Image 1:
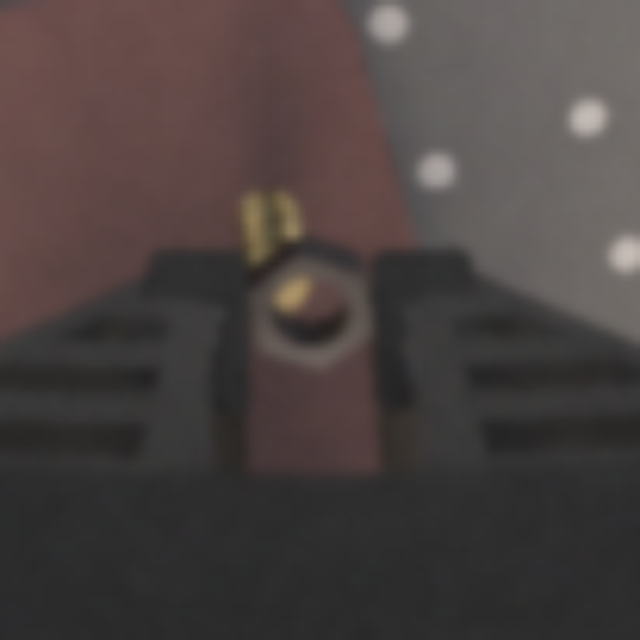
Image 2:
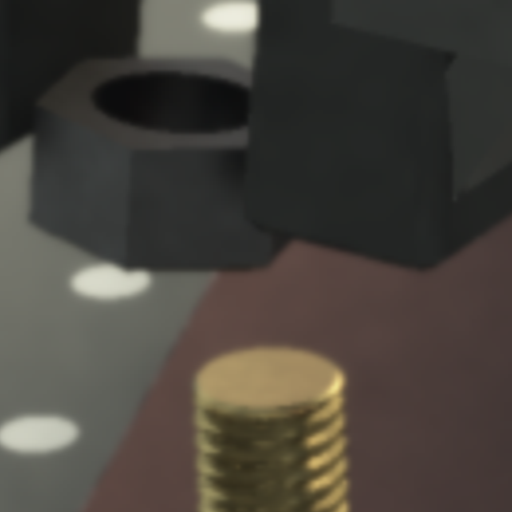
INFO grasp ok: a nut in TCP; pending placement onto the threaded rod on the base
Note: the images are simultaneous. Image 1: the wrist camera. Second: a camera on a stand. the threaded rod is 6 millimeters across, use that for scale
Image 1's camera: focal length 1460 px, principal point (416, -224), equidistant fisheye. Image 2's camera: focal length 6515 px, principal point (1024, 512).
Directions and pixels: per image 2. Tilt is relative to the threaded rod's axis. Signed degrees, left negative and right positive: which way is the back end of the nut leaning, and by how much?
+6°

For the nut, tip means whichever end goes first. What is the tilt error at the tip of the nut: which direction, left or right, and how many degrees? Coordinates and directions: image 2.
Left, 6°
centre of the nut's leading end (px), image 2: (171, 227)

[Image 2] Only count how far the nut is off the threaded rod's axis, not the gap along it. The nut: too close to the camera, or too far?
Too close

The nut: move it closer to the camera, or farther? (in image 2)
Farther
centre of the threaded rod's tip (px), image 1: (278, 282)
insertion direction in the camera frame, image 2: [-0.01, 0.90, 0.44]
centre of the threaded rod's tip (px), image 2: (267, 377)
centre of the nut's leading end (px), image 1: (310, 285)

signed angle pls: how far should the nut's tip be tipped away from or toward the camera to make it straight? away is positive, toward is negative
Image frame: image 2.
+2°

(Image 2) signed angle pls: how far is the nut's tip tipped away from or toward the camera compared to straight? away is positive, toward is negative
-2°
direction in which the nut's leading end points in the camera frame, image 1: [-0.07, -0.15, 0.99]
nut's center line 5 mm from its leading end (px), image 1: (310, 314)
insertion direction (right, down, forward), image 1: [-0.15, -0.07, 0.99]
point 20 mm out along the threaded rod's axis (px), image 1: (294, 383)
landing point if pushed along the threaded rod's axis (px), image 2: (180, 394)
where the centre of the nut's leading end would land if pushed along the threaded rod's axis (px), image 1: (304, 254)
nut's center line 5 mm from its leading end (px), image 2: (179, 104)
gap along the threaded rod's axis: 7.1 mm
